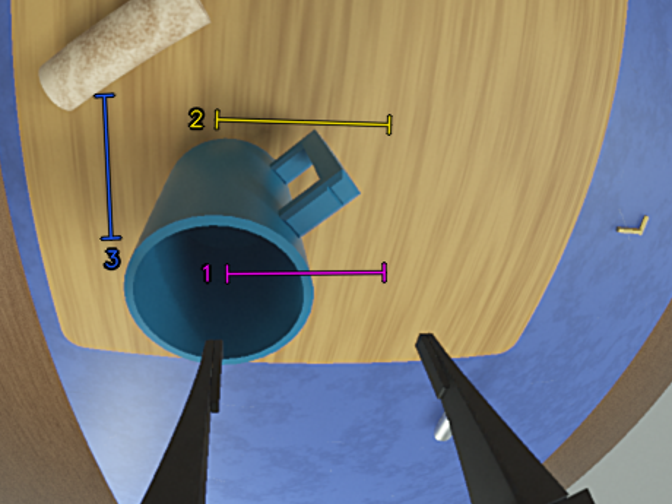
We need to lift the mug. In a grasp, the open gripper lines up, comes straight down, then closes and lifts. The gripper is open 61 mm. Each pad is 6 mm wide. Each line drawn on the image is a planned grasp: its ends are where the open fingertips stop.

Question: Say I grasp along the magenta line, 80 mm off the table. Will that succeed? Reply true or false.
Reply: true
